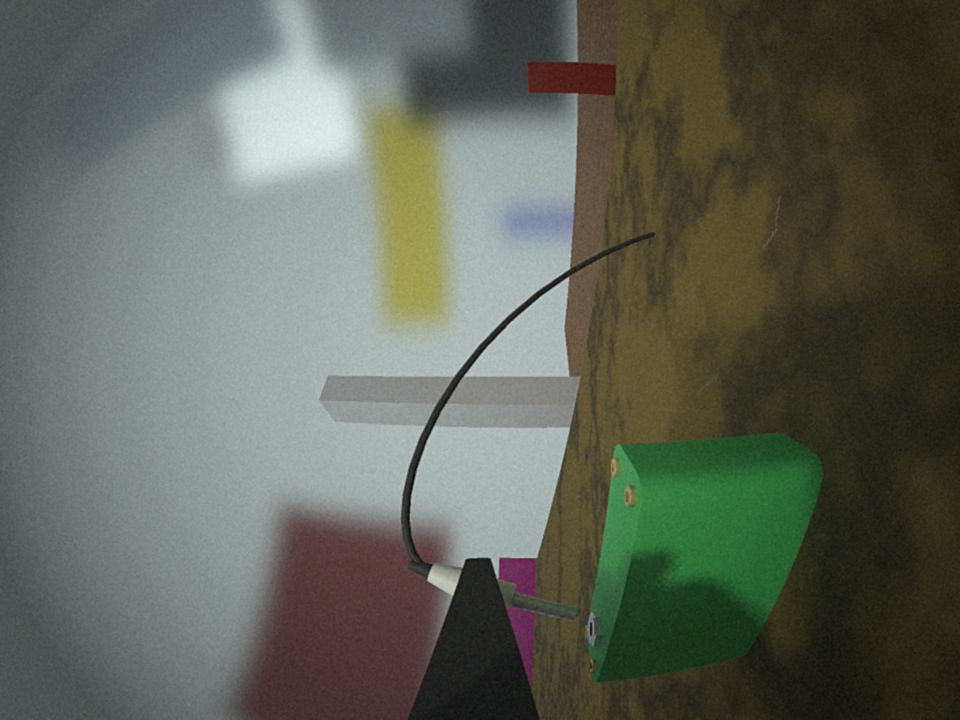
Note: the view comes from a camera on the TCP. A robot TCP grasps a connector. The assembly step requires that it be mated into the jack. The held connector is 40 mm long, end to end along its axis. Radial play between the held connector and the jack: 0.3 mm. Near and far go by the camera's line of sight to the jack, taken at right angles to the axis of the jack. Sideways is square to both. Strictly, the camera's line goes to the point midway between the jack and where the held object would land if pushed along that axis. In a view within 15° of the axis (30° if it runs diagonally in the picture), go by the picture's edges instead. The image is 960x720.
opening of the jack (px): [591, 629]
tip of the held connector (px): [576, 614]
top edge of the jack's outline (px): [591, 621]
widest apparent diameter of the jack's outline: 15 px
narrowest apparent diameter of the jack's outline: 3 px
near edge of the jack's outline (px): [592, 629]
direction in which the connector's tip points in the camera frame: [0.95, 0.27, -0.18]
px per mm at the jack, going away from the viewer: 0.6
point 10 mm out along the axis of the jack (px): [555, 630]
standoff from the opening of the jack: 5 mm
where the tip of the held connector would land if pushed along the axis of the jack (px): [595, 613]
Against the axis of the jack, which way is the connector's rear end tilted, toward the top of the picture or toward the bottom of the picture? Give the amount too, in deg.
up, 15°
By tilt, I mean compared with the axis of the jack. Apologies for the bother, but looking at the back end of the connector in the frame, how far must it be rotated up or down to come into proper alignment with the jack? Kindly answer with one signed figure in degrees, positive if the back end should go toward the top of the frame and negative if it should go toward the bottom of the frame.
-15°
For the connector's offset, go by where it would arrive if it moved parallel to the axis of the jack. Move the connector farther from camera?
Yes
